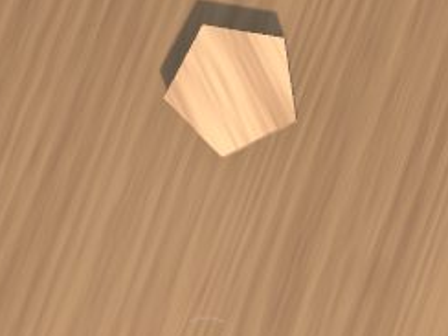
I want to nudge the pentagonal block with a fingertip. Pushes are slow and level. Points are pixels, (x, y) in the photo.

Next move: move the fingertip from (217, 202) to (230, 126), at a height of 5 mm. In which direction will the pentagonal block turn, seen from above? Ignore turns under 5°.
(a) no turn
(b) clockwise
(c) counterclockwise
a
